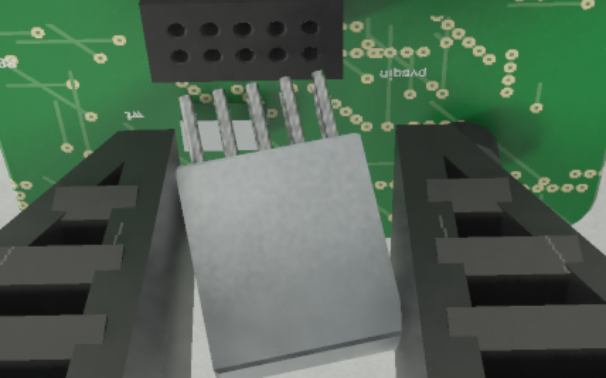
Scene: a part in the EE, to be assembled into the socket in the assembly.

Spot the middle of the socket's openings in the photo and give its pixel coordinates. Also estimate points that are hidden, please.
(244, 43)

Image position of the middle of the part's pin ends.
(252, 92)

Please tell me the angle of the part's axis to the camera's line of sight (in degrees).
67

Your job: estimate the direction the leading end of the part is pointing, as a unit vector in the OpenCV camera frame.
[-0.22, -0.94, 0.27]

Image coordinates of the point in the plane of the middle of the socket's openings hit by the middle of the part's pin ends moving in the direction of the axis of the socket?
(253, 63)

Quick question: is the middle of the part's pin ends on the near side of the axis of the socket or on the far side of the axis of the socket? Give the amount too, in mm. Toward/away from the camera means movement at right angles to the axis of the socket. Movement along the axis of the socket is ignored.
2.0 mm to the far side

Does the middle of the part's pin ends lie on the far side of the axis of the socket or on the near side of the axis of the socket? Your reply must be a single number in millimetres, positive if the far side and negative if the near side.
2.0

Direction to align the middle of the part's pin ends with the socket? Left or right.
left

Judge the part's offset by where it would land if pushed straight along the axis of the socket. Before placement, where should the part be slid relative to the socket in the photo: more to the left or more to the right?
It should be slid more to the left.

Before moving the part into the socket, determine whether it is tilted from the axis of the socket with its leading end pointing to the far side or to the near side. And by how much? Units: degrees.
25 deg to the near side

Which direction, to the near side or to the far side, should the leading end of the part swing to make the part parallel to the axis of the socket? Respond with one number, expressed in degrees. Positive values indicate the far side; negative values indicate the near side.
25

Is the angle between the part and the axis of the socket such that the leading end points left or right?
left

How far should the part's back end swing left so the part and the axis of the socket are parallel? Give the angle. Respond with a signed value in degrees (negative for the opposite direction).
14

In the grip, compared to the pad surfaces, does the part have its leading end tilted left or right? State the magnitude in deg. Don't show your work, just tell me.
11 deg left

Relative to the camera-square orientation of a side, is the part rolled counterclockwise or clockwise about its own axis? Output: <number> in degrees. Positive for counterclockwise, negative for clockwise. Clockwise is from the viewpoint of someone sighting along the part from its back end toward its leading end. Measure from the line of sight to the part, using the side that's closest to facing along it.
-3

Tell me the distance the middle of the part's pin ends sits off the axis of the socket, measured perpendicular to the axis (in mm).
2.1
